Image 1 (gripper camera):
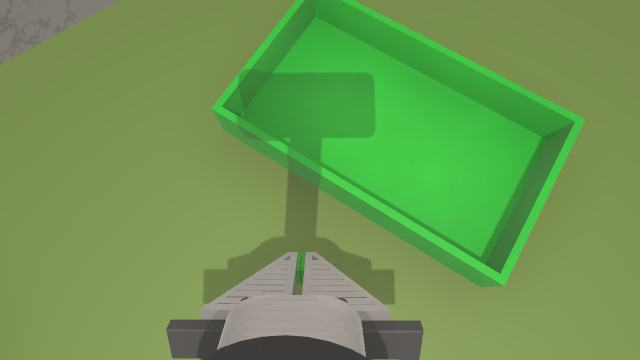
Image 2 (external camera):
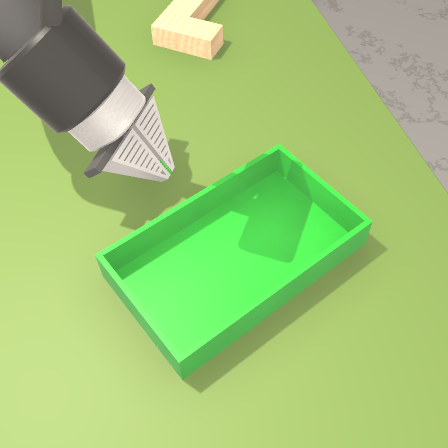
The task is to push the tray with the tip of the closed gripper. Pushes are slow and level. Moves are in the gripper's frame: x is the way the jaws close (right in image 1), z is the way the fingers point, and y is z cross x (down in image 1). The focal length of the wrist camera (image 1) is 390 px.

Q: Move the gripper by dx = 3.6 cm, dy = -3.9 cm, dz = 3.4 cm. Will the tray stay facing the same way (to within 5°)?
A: Yes

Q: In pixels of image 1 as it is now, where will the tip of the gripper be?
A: [369, 162]

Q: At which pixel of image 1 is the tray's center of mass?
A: [390, 129]

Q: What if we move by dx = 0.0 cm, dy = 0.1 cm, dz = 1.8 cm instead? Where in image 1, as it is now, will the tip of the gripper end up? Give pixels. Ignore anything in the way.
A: [303, 239]

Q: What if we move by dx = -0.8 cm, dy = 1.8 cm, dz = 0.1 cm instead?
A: [287, 285]

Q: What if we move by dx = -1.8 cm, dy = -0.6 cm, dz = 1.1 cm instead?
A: [267, 237]
